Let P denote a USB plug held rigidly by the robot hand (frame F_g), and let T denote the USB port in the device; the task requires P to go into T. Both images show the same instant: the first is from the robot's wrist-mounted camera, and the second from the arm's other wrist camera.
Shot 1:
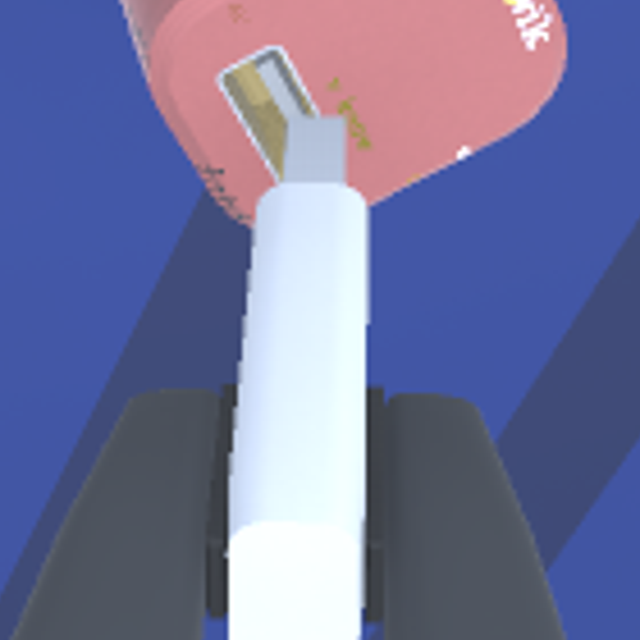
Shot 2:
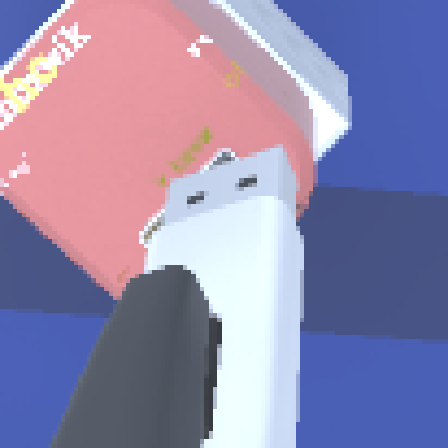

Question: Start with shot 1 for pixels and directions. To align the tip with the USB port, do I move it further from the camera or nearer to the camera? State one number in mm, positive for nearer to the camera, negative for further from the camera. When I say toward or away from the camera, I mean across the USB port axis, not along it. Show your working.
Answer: Shot 1: tip at (315, 183), USB port at (281, 119)
Shot 2: tip at (233, 181), USB port at (200, 210)
Let g be the gap along the axis, d the offset away from shot 1's camera, and s the offset to the right in shot 1
s ≈ 0.6 mm
In shot 1 it looks 5.6 mm out along the axis: 0.59 g + 0.81 d = 5.6
In shot 2 it looks -3.6 mm out along the axis: 0.24 g - 0.78 d - 0.57 s = -3.6
Solving: g = 2.6 mm, d = 5.0 mm
So: 5.0
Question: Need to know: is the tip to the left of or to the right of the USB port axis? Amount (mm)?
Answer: 0.6 mm right
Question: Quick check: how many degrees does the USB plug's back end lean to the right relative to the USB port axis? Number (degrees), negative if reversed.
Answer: -12
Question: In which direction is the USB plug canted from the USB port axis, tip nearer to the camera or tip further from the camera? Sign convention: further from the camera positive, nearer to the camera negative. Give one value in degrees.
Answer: 11
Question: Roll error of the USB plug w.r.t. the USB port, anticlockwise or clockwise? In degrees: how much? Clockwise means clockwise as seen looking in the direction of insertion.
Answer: 25° clockwise
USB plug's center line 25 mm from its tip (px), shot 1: (306, 360)
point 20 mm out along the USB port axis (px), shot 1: (343, 273)
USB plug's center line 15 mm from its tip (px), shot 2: (225, 260)
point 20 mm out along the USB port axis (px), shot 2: (187, 262)
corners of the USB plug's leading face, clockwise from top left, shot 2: (168, 180), (281, 143), (298, 181), (186, 217)
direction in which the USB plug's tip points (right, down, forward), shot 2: [-0.01, -0.56, 0.83]
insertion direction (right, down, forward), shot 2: [-0.03, -0.31, 0.95]
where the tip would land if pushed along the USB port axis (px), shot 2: (234, 175)
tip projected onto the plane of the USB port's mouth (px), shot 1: (307, 163)
